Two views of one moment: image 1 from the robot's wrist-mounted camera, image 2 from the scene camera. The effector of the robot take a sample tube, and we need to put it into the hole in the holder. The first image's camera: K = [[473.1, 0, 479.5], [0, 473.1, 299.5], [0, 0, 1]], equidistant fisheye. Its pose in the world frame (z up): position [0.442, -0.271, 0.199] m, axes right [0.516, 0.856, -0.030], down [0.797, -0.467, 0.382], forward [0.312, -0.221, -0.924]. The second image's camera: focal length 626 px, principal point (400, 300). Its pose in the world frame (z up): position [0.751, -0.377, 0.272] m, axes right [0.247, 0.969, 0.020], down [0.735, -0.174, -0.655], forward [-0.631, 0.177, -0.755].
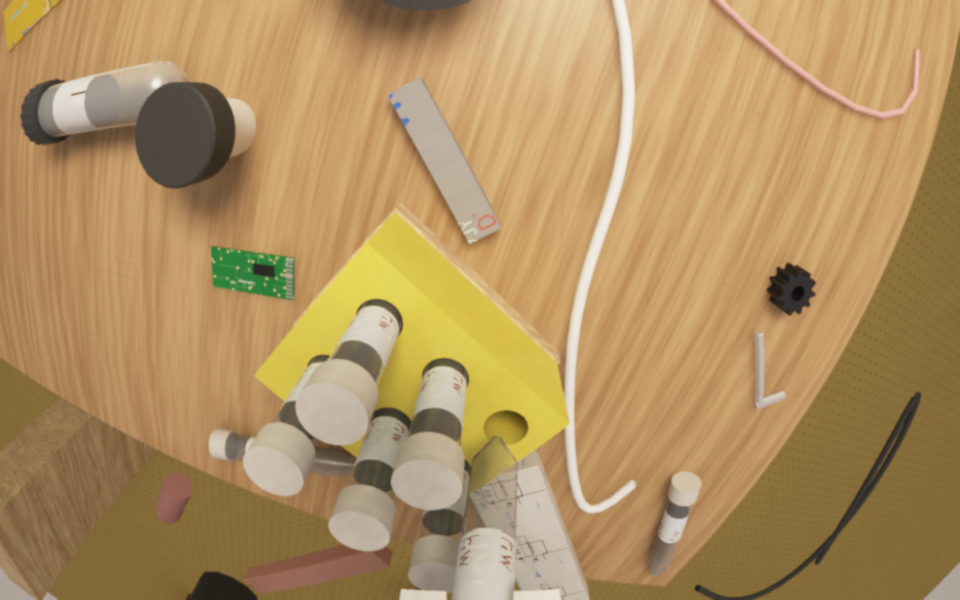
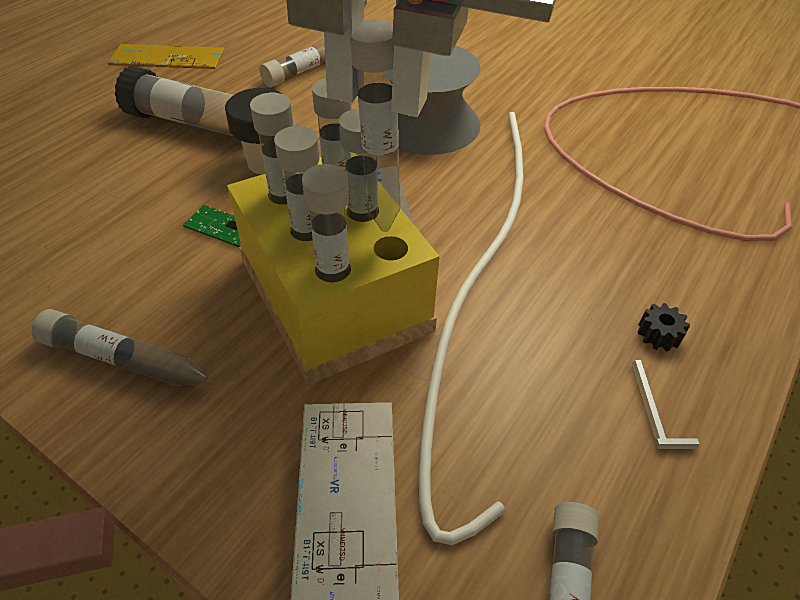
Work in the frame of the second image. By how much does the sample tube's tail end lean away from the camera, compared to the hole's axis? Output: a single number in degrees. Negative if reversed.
1
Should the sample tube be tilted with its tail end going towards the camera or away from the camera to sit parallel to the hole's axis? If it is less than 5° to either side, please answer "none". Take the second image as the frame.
none
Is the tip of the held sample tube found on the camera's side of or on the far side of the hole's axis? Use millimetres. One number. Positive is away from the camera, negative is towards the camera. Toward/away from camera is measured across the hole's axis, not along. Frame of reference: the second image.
3.0
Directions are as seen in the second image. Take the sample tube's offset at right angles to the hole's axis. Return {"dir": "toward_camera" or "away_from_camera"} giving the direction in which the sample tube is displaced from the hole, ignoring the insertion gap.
{"dir": "away_from_camera"}
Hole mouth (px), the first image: (506, 428)
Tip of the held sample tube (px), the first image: (496, 439)
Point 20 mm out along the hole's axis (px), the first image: (506, 463)
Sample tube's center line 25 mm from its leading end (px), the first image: (492, 489)
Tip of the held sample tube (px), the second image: (385, 229)
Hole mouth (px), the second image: (390, 248)
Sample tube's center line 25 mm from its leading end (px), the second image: (382, 187)
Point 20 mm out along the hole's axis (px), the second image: (391, 217)
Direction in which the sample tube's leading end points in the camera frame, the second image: [0.03, 0.67, 0.75]
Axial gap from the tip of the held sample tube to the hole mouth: 9.5 mm
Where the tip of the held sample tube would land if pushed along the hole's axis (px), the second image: (385, 243)
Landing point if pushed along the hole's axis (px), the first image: (496, 423)
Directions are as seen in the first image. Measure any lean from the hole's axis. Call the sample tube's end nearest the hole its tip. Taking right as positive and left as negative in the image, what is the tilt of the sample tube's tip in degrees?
3°
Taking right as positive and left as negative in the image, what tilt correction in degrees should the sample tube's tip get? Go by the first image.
-3°
